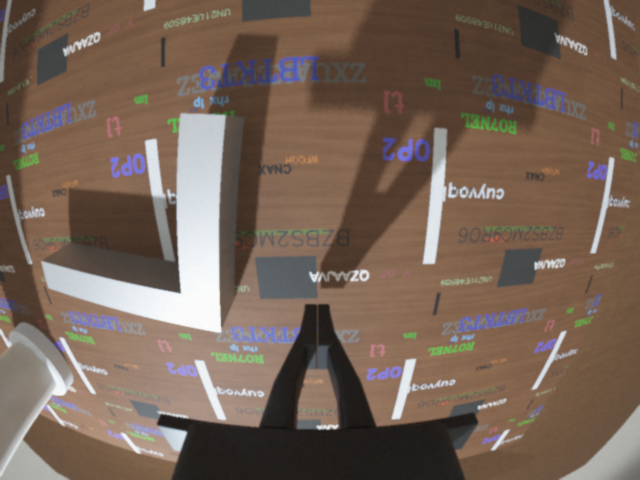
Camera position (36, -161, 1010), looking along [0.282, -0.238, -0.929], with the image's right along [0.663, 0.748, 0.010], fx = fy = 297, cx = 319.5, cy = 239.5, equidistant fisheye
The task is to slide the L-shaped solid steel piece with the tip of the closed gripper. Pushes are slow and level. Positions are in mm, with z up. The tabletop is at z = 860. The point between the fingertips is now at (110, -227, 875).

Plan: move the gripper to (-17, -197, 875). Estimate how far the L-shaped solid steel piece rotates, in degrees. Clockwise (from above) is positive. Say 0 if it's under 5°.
-21

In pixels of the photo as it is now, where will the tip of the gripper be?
(183, 102)

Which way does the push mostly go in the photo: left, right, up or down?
up

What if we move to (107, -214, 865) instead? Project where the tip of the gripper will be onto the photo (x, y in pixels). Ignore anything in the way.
(330, 289)
